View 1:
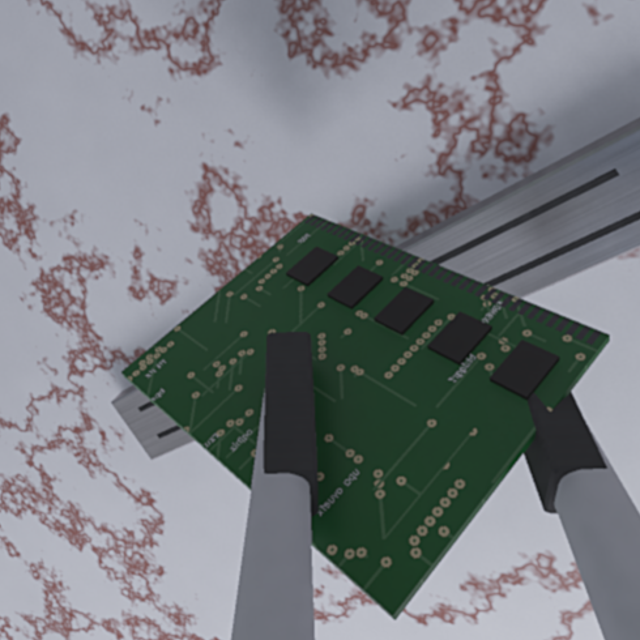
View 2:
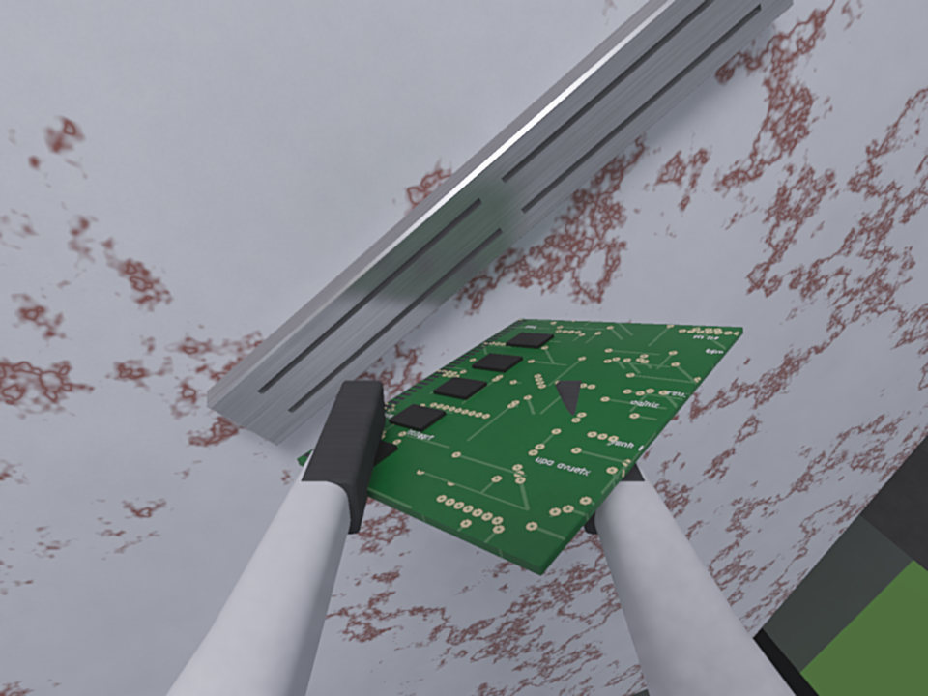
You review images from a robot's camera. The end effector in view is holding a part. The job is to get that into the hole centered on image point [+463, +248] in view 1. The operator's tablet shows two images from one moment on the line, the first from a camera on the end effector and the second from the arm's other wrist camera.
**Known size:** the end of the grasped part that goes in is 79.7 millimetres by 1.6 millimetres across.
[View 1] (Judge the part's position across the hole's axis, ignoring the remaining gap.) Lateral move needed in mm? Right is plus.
4.6 mm
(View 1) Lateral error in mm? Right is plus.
-4.6 mm
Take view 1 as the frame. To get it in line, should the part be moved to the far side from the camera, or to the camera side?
To the far side from the camera, 3.5 mm.
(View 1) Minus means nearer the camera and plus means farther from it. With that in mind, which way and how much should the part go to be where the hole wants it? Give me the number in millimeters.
+3.5 mm
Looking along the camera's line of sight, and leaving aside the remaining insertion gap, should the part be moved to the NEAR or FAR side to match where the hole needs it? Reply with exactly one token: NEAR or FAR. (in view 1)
FAR
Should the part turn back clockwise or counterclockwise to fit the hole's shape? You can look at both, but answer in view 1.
counterclockwise
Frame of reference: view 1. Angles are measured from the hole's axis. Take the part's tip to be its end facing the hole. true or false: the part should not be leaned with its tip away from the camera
false
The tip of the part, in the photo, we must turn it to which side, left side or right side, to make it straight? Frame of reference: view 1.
left
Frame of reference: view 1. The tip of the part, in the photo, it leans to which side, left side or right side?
right
